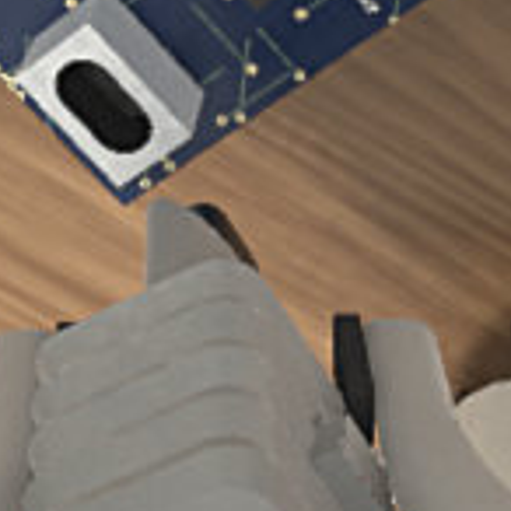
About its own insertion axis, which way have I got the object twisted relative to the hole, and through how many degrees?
Clockwise, through 11.2 degrees.

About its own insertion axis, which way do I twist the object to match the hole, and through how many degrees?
Counterclockwise, through 11.2 degrees.

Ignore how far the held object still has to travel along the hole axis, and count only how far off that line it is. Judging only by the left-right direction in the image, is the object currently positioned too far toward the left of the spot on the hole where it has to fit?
No

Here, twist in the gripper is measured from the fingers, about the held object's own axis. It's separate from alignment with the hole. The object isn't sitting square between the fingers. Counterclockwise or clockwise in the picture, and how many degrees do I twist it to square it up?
Clockwise, 28.0°

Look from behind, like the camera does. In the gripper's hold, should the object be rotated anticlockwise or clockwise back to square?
It should be rotated clockwise by 28.0 degrees.

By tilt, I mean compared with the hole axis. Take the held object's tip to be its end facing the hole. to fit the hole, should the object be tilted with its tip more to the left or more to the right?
right

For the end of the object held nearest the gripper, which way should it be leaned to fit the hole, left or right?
left

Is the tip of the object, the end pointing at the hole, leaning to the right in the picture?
No

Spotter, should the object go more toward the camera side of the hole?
Yes

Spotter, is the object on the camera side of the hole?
No
